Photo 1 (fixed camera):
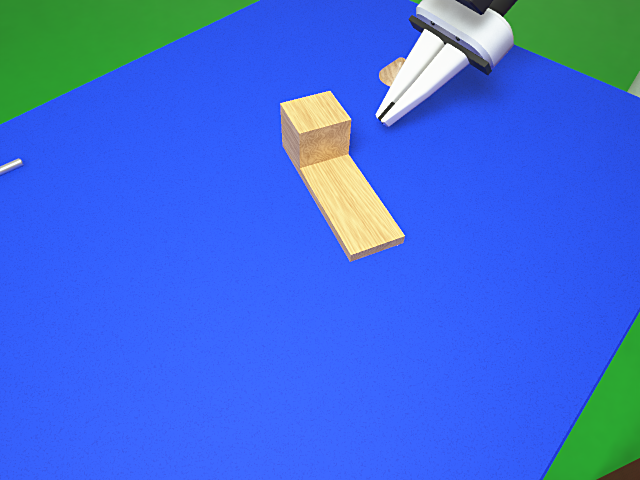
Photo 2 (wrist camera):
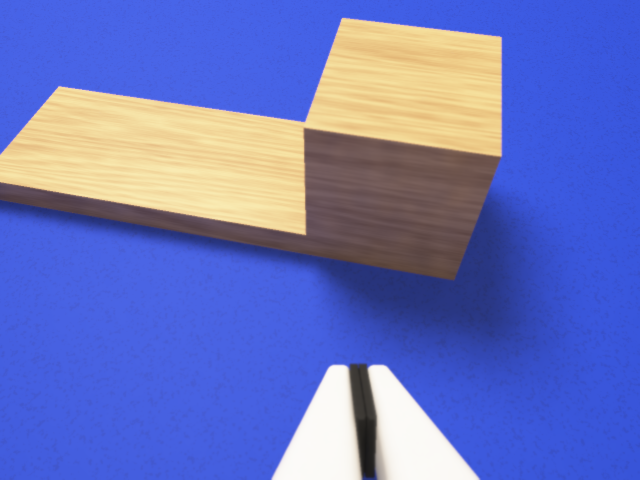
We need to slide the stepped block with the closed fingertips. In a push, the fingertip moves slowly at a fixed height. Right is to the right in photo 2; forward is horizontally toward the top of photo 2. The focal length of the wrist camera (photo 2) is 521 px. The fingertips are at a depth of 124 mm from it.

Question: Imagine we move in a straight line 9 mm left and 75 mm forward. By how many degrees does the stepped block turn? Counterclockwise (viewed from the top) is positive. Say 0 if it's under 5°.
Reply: 0

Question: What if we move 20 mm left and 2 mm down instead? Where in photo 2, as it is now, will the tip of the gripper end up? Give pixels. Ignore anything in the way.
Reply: [275, 392]

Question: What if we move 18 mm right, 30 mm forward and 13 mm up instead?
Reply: [425, 256]

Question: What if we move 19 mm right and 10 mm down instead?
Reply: [428, 405]
